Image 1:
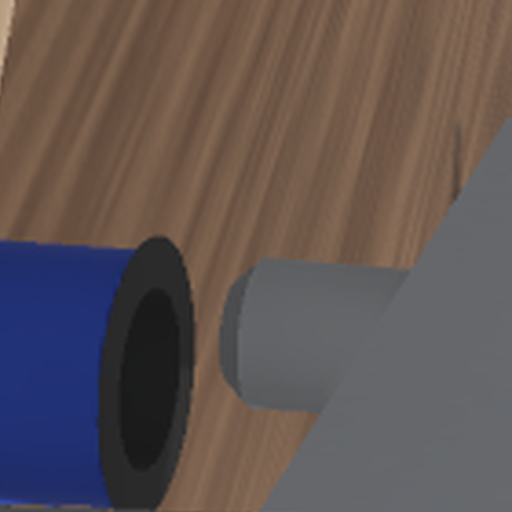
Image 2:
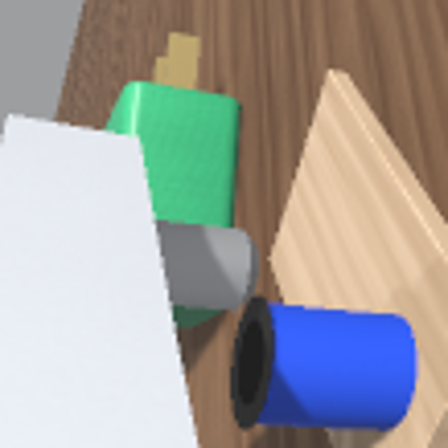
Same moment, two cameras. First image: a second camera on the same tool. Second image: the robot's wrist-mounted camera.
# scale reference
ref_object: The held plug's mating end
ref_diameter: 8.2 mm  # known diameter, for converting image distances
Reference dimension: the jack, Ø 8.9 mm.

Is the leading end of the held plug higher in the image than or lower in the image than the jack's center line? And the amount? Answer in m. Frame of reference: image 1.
0.003 m higher
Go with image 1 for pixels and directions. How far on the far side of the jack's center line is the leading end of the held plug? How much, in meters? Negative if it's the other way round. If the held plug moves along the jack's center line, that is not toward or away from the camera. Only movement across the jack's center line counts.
0.009
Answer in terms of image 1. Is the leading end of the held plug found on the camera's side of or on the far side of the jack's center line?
far side
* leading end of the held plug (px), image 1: (235, 331)
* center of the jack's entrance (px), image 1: (150, 379)
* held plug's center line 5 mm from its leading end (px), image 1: (334, 338)
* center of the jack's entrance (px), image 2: (250, 362)
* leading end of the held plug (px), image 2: (250, 271)
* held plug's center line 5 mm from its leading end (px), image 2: (200, 266)
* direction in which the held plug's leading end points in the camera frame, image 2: [0.96, 0.17, 0.22]
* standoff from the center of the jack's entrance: 0.001 m
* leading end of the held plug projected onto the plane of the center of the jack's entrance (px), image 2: (264, 272)
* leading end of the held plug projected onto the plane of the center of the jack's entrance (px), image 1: (206, 329)
